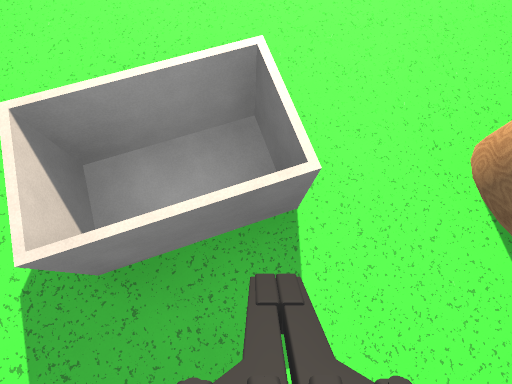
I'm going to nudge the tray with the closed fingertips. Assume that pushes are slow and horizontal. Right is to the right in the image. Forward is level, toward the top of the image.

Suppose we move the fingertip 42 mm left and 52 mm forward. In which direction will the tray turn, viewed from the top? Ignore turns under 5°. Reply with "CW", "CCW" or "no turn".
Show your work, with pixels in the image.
The push goes from (275, 287) to (172, 157).
In the image, it goes mostly up.
The center of mass is at (176, 169). Projected to the push's height, it's at (163, 147).
The push's line passes through the center of mass.
Pushing up, through the center of mass, slides it with almost no turn.
Answer: no turn

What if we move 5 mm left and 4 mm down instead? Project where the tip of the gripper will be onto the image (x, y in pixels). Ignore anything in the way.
(262, 288)

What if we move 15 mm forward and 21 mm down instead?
(270, 252)

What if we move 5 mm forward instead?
(274, 272)

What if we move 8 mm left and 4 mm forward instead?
(254, 276)

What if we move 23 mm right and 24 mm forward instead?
(333, 224)
